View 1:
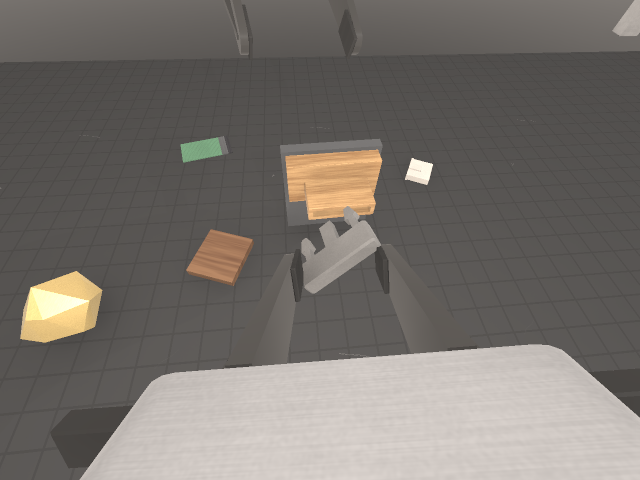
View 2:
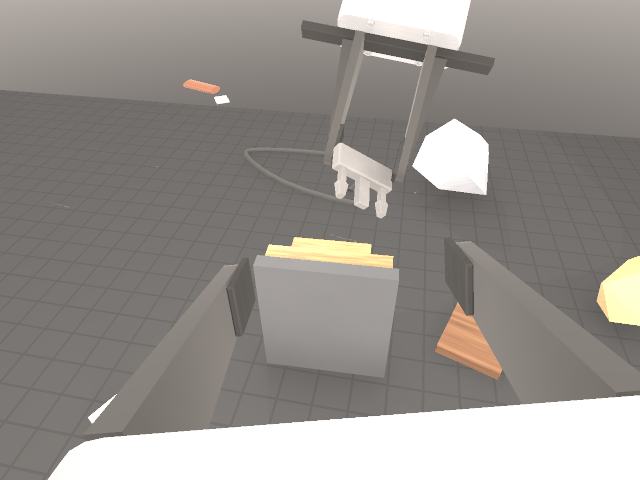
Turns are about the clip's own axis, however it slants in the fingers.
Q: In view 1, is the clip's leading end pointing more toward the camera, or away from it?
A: Away
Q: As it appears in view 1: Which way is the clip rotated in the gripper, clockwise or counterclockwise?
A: Counterclockwise
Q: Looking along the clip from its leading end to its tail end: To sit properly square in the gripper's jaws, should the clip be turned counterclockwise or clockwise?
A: Counterclockwise
